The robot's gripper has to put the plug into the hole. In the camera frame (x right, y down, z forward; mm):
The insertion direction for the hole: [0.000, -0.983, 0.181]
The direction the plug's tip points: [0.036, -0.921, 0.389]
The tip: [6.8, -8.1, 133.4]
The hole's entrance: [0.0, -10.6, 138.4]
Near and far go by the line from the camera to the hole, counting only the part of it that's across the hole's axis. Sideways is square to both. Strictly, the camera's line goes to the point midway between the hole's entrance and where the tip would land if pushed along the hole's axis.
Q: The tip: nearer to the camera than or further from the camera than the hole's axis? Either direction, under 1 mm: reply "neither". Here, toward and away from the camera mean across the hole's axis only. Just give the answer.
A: nearer
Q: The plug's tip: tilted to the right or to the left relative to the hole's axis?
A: right
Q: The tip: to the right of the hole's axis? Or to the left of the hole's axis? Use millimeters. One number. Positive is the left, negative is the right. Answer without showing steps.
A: -6.9
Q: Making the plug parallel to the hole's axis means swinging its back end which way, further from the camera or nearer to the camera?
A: further
